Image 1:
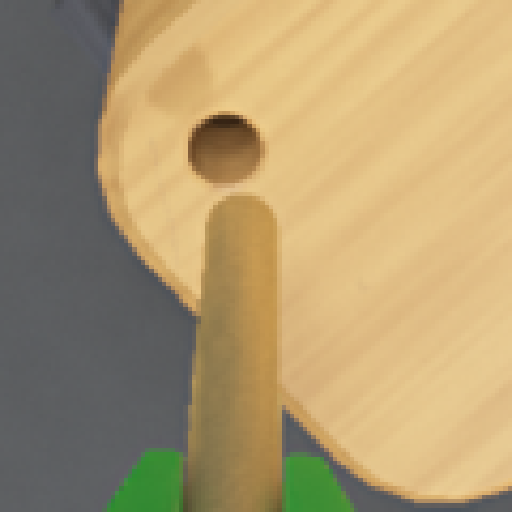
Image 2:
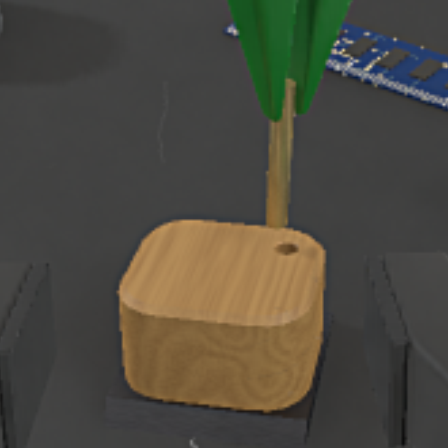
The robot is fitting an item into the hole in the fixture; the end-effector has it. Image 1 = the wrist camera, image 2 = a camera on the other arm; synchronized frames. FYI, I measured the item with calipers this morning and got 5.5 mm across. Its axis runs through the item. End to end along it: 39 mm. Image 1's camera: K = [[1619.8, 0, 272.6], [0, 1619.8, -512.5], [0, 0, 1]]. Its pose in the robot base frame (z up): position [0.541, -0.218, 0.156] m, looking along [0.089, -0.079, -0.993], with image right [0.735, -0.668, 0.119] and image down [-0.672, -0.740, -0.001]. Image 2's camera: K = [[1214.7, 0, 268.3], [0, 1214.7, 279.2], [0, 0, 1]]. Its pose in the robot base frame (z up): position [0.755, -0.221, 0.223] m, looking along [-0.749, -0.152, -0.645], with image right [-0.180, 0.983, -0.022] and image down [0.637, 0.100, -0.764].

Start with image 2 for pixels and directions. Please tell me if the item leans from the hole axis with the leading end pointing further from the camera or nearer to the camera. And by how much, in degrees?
further, 1°

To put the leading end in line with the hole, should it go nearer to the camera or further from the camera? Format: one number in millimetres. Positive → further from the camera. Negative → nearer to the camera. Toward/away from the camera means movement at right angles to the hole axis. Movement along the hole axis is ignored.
-1.3

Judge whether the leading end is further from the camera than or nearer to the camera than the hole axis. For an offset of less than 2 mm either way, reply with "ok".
ok

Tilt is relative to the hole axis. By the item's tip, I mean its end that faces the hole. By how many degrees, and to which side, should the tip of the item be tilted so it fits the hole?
2° to the right
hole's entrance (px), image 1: [224, 152]
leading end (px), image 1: [241, 229]
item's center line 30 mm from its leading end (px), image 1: [232, 495]
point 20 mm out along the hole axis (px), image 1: [221, 302]
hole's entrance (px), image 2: [286, 247]
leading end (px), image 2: [276, 223]
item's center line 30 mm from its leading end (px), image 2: [282, 117]
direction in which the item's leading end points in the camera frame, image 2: [-0.05, 0.83, 0.56]
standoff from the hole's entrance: 6.4 mm
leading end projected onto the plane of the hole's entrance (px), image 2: [276, 245]
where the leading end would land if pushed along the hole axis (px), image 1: [241, 185]

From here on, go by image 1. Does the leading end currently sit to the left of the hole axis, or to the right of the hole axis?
right

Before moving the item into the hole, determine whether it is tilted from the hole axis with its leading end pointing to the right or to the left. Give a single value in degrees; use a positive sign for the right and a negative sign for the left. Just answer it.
1
